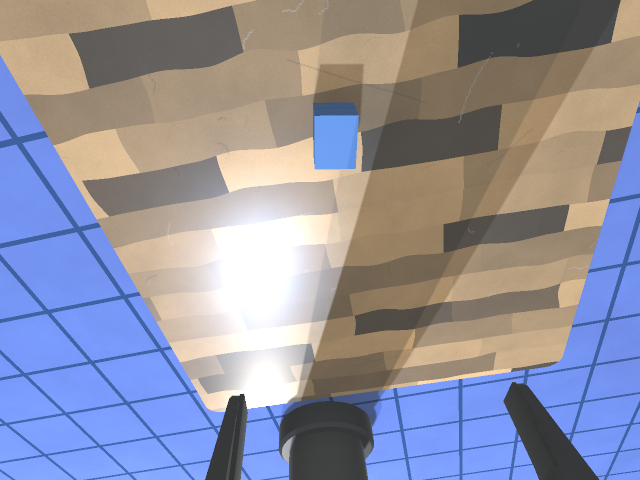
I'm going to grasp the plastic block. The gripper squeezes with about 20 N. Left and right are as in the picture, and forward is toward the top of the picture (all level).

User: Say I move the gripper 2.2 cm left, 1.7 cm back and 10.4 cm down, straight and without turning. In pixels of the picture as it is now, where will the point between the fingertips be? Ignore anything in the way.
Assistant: [298, 235]

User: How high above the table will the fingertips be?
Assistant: 4.2 cm

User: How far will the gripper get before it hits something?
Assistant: All the way
